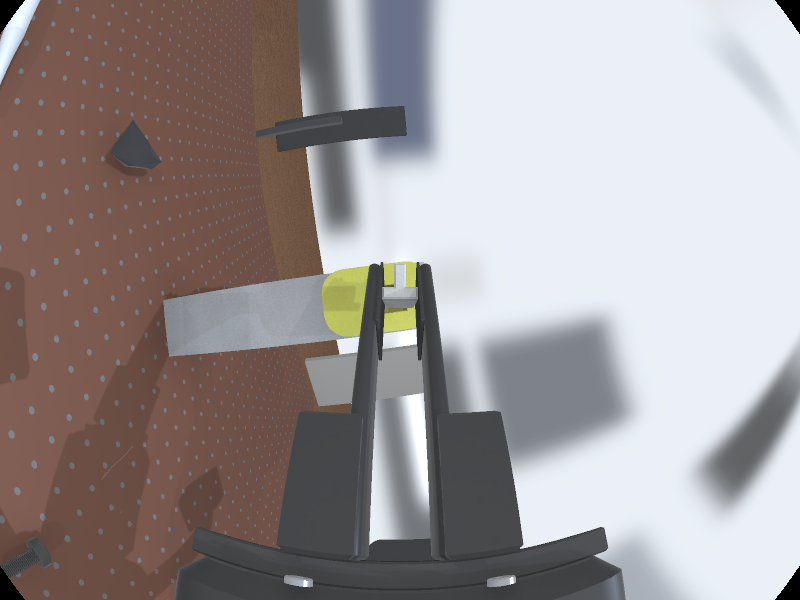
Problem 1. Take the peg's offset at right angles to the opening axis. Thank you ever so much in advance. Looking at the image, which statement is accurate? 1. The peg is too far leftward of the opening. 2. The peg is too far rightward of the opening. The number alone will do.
2
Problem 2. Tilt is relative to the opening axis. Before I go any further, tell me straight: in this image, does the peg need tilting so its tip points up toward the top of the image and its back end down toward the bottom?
Yes
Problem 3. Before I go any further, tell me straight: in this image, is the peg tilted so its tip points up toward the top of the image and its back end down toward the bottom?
No
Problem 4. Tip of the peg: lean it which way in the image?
Left
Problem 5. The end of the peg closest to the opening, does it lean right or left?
It leans right.
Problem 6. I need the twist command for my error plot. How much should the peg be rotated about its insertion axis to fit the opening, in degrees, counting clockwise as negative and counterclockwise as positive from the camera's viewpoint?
8°
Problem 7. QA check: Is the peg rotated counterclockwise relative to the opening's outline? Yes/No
No
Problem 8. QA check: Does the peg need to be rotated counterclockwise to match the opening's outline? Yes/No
Yes
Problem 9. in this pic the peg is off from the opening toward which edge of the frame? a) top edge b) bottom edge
a
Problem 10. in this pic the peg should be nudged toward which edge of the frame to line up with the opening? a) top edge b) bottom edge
b
